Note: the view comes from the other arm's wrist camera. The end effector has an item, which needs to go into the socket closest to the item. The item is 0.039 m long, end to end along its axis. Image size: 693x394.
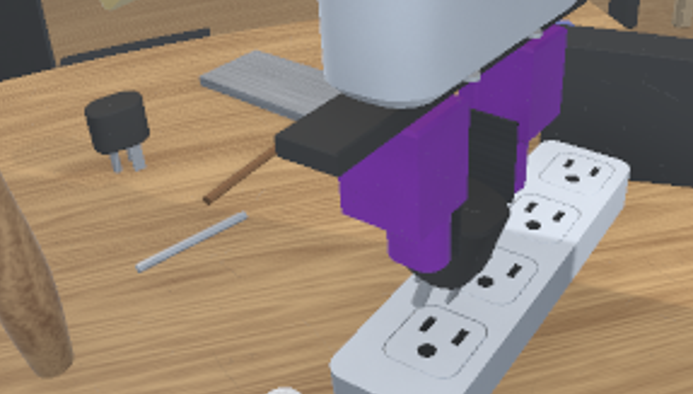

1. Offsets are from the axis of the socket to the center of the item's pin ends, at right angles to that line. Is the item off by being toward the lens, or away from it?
Away from the lens, 5.1 mm.
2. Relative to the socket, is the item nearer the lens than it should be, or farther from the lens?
Farther
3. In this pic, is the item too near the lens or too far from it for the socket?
Too far
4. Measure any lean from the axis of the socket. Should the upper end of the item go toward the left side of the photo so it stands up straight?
Yes
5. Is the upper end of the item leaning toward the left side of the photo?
No
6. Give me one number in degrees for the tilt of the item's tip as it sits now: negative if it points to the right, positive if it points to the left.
+18.4°
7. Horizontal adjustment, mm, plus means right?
2.7 mm
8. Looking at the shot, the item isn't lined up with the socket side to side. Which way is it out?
Left
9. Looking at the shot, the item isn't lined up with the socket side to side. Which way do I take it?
Right
